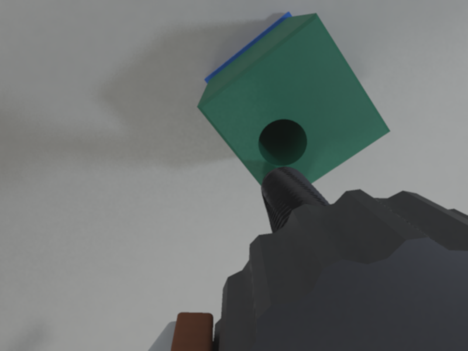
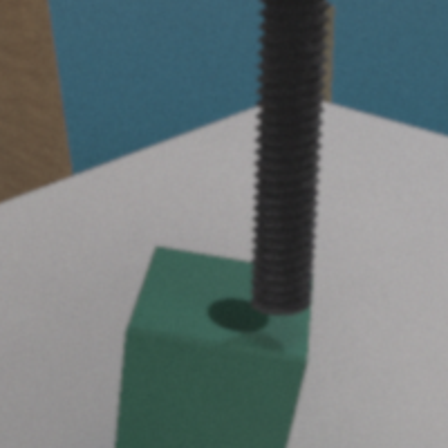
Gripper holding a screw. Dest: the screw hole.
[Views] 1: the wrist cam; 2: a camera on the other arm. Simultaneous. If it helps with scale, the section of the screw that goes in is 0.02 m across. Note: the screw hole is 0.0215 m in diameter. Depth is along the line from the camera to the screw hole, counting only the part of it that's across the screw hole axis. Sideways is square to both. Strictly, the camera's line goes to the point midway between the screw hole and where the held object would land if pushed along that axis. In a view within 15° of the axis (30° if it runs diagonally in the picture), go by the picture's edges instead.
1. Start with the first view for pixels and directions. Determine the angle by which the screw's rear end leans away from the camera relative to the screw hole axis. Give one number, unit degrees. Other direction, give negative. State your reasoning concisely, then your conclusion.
Tip at x=283, y=188
50 mm back along its center line: x=305, y=228
If it were straight, that would be at x=304, y=256
The difference has a component of 24.8 px towards the camera
At about 2.88 px/mm, that's 24.8 / 2.88 = 8.6 mm
Its rear end leans asin(8.6 / 50) = 10° that way, so its tip points away from the camera
Answer: -10

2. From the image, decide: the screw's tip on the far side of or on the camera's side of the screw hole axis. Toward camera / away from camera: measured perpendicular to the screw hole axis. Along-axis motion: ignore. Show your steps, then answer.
The first view: tip at x=283, y=188, screw hole at x=282, y=143
The second view: tip at x=280, y=304, screw hole at x=238, y=314
Let g be the gap along the axis, d the offset away from the first view's camera, and s the offset to the right in the first view
s ≈ -5.9 mm
In the first view it looks 18.0 mm out along the axis: 0.32 g + 0.95 d + 0.05 s = 18.0
In the second view it looks 5.5 mm out along the axis: 0.86 g - 0.15 d + 0.49 s = 5.5
Solving: g = 12.4 mm, d = 15.1 mm
Answer: far side

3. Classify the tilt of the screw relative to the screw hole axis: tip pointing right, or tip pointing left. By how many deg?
left, 4°
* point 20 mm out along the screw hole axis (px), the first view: x=288, y=158
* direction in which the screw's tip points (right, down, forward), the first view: [0.00, -0.20, 0.98]
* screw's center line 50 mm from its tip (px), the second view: x=288, y=144
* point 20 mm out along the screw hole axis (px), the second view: x=247, y=261
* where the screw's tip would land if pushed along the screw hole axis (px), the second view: x=273, y=337
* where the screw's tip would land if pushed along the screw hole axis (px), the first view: x=280, y=177
